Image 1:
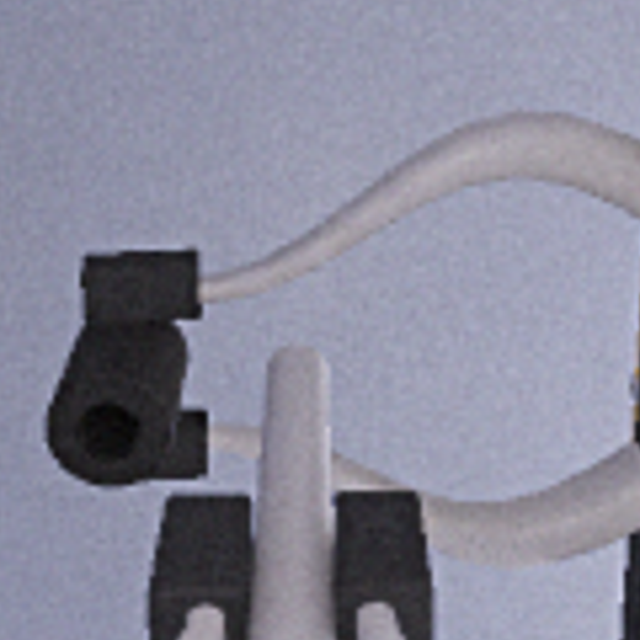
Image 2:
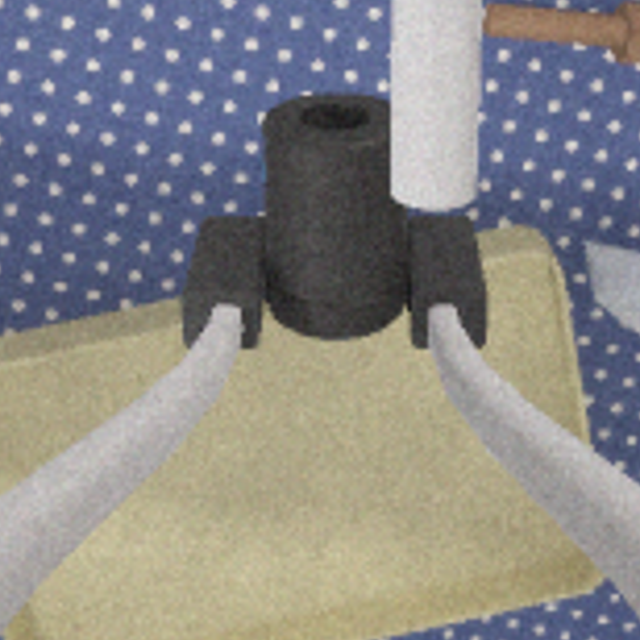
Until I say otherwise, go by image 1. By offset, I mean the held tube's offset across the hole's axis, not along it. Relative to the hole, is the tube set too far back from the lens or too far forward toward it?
Too far forward toward the lens, 13.7 mm.
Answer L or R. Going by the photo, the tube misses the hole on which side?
R
